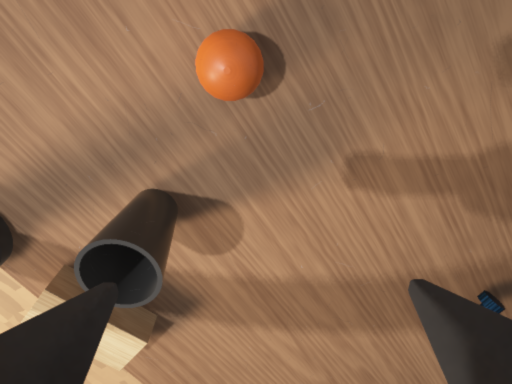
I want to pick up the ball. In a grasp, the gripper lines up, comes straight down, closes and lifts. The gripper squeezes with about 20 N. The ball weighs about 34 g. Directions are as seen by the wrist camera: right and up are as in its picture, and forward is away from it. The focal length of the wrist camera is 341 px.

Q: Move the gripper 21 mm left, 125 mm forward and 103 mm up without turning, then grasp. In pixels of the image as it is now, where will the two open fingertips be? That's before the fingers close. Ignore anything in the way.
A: [160, 85] and [294, 82]

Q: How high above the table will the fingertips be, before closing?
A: 39 mm

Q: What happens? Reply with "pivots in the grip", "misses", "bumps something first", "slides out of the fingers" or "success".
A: slides out of the fingers

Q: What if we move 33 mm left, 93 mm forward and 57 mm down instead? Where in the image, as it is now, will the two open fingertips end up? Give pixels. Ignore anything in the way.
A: [125, 341] and [281, 339]

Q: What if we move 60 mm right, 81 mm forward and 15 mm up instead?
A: [285, 219] and [451, 216]
